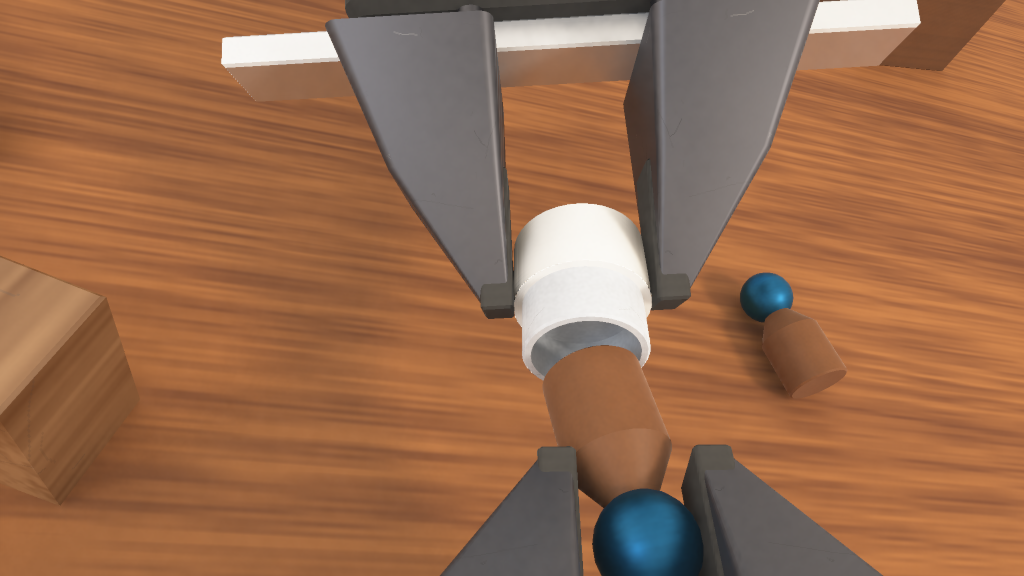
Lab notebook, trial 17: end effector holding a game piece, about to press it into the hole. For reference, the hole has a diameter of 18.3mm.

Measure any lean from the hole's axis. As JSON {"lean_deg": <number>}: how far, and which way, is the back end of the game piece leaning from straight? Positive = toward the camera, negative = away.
{"lean_deg": 2}

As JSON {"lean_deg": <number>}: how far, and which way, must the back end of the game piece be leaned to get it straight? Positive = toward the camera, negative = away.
{"lean_deg": -2}

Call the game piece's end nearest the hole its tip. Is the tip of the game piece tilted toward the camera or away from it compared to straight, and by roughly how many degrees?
Away from the camera, 2°

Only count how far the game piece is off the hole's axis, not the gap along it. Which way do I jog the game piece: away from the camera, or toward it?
toward

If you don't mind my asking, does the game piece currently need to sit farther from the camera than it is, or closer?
closer

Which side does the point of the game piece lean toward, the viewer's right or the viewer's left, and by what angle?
The viewer's left, 11°

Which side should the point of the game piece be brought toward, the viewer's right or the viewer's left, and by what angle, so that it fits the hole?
The viewer's right, 11°
